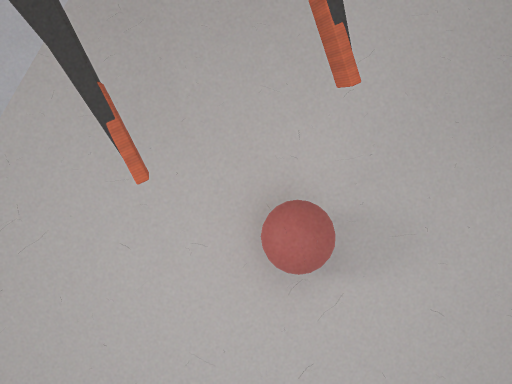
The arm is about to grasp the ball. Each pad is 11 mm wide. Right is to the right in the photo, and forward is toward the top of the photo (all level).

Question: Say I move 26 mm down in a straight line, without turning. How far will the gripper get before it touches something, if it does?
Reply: All the way
